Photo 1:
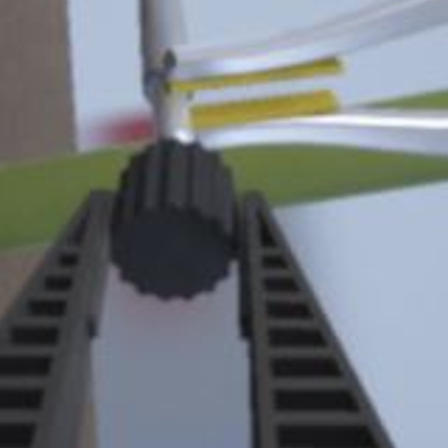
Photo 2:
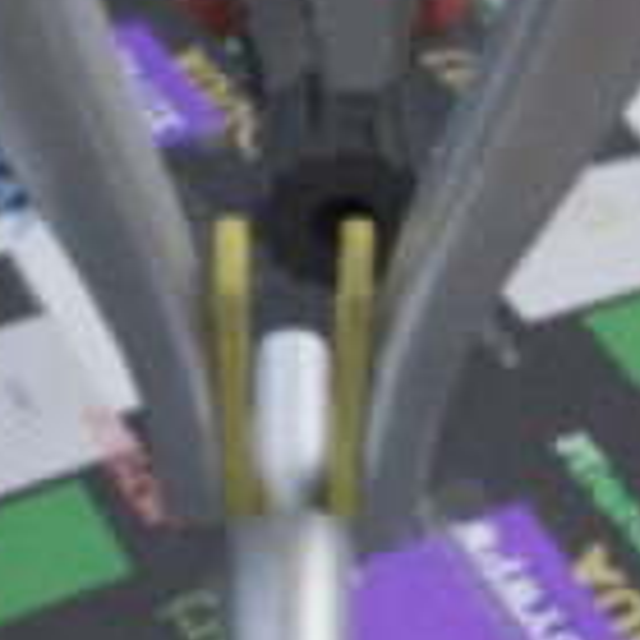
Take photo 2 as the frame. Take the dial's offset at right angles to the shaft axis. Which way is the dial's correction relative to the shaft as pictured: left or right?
Left

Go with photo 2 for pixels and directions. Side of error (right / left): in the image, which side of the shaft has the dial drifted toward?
Right

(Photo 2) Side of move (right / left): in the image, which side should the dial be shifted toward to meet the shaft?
Left

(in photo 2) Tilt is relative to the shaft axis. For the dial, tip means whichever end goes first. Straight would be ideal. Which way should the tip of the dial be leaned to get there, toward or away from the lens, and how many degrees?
Away from the lens, 5°
